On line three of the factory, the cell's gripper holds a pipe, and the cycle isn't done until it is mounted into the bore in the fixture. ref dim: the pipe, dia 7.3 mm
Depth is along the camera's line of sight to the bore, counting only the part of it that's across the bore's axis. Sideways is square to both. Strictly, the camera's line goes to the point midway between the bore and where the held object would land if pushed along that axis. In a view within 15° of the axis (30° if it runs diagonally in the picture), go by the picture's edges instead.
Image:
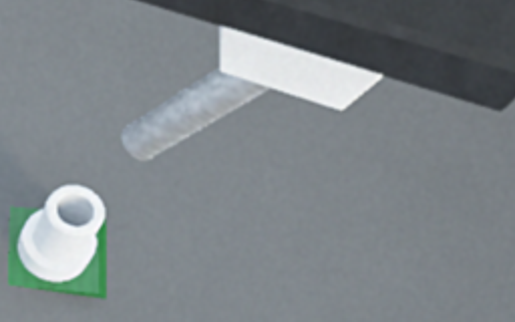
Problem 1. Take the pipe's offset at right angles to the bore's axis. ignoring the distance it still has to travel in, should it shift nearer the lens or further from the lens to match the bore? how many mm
nearer the lens, 3.0 mm
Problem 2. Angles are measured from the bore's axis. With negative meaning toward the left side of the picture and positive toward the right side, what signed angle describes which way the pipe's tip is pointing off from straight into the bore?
-22°
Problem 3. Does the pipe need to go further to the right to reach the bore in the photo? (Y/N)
N
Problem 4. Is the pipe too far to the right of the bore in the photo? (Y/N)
Y
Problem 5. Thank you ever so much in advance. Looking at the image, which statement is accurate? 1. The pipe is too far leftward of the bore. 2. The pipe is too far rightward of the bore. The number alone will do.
2
